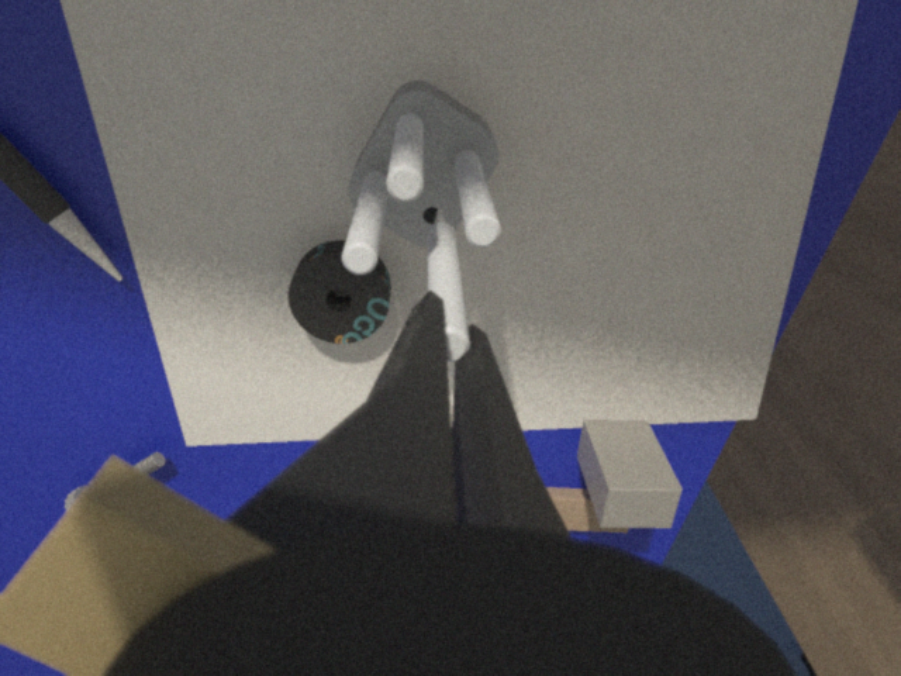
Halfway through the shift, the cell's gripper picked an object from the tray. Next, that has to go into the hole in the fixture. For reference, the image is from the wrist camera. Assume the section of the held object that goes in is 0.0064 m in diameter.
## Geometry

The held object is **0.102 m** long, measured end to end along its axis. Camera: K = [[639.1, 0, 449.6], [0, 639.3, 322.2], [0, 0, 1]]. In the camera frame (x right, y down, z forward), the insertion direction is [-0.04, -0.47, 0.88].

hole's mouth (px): (432, 215)
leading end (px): (439, 210)
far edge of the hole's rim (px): (432, 224)
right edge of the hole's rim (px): (441, 215)
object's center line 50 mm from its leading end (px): (443, 262)
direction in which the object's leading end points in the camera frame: [-0.04, -0.47, 0.88]
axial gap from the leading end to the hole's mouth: 8 mm
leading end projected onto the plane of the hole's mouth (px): (439, 203)

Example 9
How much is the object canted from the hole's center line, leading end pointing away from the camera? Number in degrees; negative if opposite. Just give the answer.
0.0

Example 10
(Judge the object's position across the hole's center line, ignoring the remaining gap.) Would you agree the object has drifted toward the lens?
Yes
